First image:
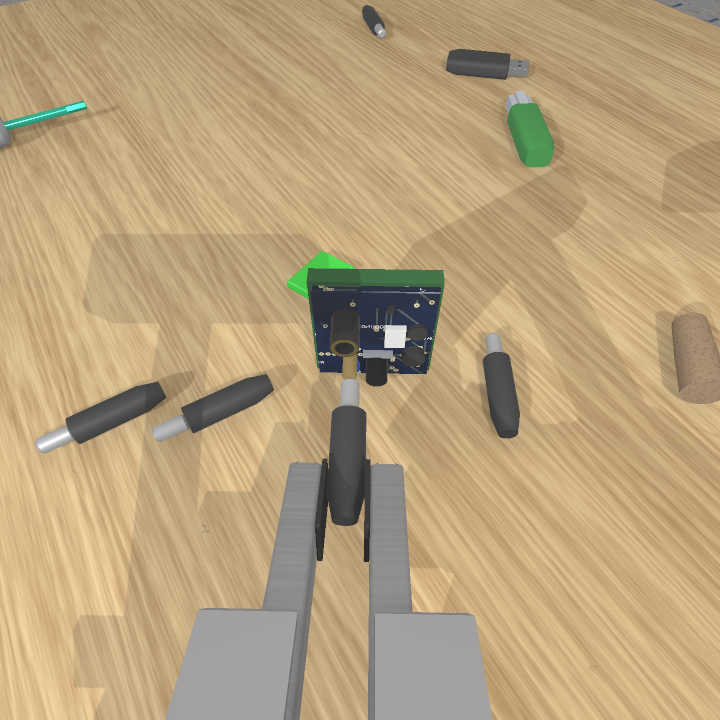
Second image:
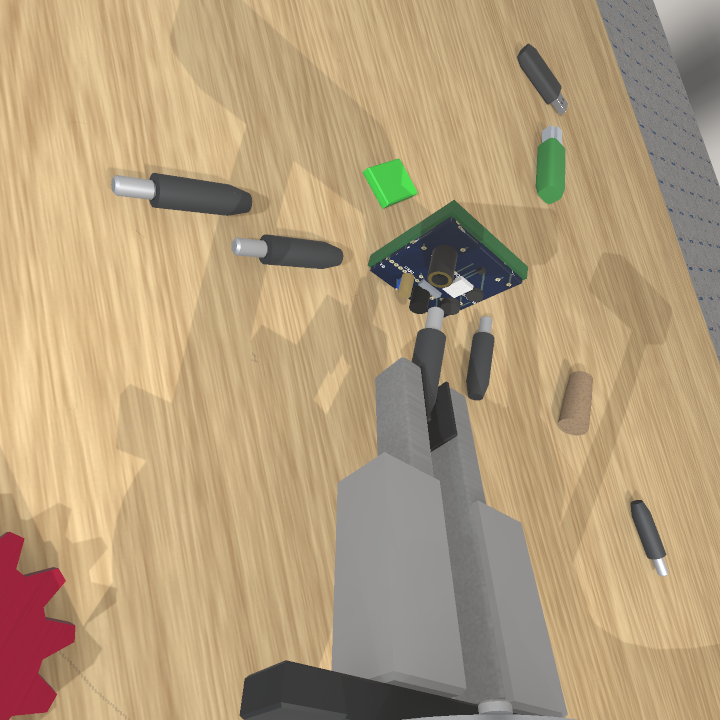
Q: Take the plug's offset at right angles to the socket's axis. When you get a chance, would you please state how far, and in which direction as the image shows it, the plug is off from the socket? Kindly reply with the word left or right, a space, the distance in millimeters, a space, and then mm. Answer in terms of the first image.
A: right 2.2 mm

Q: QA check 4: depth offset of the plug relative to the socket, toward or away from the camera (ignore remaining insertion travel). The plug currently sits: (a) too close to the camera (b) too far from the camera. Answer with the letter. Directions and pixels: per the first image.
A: b

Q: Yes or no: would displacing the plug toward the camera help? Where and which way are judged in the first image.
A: Yes
